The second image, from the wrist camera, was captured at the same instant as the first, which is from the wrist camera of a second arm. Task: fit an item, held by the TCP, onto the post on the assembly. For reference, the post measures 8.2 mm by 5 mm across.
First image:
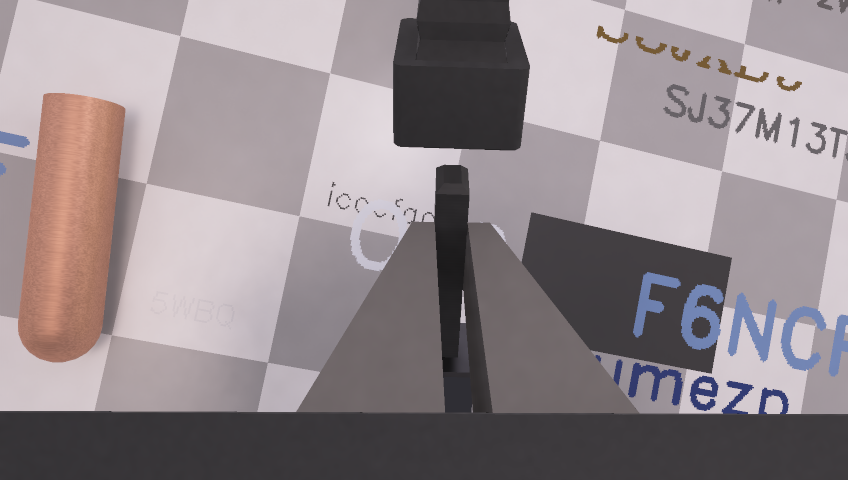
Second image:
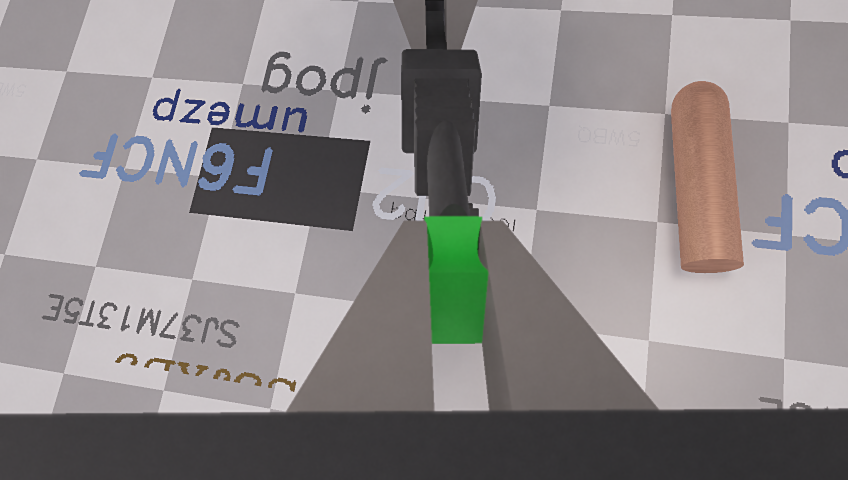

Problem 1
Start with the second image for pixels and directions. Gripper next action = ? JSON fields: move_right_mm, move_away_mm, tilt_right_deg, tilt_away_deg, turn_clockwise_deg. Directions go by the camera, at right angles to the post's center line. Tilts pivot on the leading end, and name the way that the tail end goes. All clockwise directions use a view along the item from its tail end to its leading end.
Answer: {"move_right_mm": 0.0, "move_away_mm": 0.0, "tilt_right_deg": 0, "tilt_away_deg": 0, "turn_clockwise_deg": 0}

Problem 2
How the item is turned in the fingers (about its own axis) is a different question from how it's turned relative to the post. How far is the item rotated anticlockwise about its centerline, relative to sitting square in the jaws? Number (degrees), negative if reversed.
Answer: 0
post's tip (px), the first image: [452, 173]
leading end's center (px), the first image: [455, 118]
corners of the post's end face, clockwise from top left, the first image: [444, 164], [460, 165], [461, 183], [444, 183]
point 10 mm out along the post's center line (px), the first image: [456, 112]
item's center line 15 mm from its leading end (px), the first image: [461, 12]
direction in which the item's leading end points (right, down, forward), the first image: [-0.02, 0.83, 0.56]
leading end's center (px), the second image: [438, 91]
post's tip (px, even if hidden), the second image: [437, 75]
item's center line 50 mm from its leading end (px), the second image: [448, 215]
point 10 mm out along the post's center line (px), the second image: [438, 92]
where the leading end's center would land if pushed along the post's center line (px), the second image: [437, 75]
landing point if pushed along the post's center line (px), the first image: [452, 173]
